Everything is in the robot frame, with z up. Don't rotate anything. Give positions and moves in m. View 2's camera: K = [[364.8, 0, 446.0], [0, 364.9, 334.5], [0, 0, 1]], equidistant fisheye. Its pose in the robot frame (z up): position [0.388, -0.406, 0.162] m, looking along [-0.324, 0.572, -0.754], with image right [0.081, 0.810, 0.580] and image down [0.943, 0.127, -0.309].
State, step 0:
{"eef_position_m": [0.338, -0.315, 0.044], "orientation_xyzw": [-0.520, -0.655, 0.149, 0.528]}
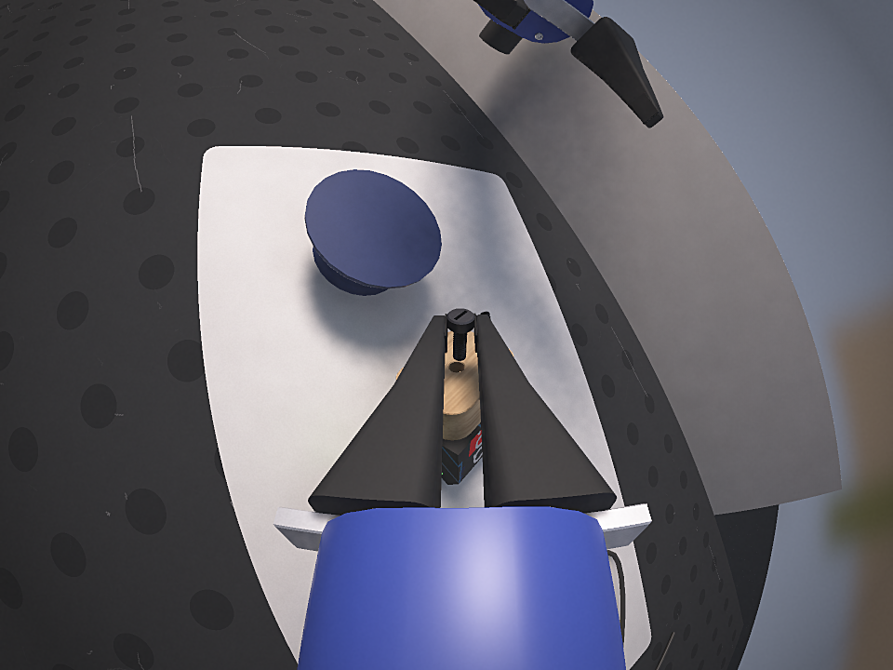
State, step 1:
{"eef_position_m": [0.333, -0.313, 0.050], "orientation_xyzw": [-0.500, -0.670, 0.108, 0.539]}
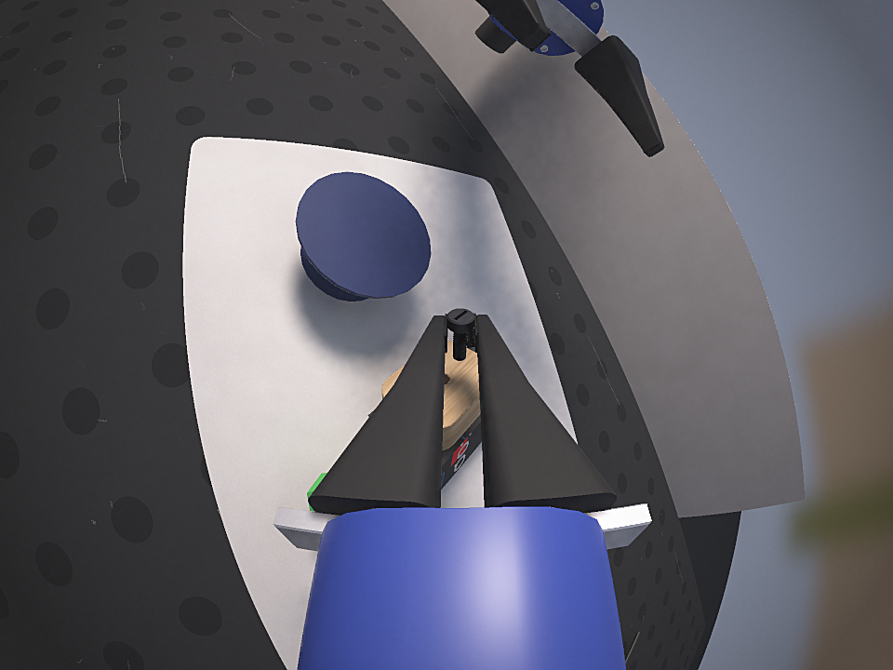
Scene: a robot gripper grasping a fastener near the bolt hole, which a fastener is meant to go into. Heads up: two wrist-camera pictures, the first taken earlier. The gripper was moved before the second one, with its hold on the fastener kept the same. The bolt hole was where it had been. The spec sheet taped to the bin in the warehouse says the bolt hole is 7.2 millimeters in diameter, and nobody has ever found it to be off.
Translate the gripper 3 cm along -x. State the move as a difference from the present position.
[-0.030, 0.000, 0.000]
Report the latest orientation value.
[-0.500, -0.670, 0.108, 0.539]
